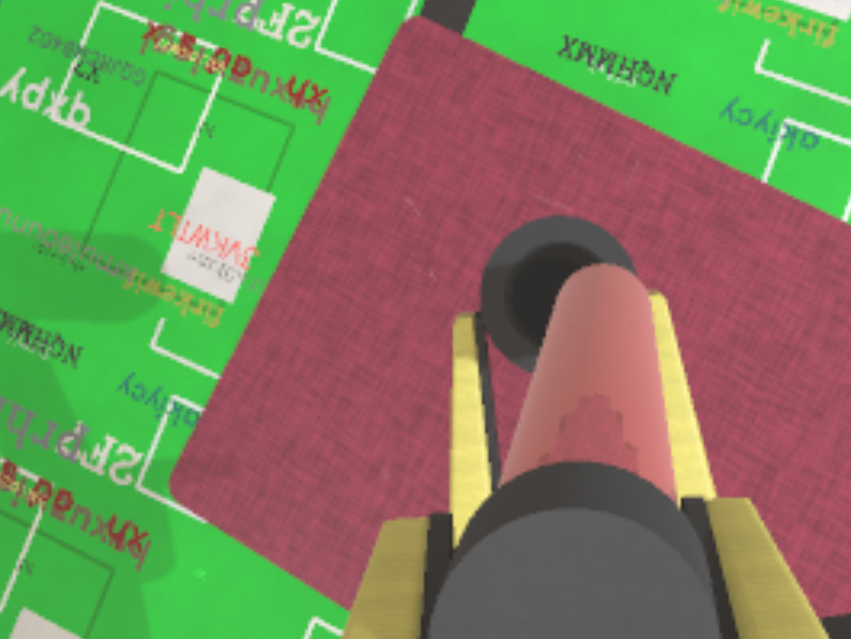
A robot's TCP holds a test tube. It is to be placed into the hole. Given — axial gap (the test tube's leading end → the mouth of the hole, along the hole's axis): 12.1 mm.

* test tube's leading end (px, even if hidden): [603, 311]
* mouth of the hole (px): [560, 296]
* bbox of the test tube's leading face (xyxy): [560, 267, 647, 354]
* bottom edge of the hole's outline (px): [559, 349]
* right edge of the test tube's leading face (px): [647, 311]
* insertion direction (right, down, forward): [-0.05, 0.18, 0.98]
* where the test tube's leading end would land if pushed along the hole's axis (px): [598, 310]
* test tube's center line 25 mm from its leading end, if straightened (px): [616, 312]

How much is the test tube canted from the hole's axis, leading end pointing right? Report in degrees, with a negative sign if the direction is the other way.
+5

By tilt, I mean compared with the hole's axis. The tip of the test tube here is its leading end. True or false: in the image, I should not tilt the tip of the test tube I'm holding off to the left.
False

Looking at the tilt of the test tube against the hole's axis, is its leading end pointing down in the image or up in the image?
up

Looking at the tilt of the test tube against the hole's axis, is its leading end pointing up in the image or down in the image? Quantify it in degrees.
up, 10°

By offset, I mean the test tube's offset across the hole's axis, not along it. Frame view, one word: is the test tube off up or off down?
down
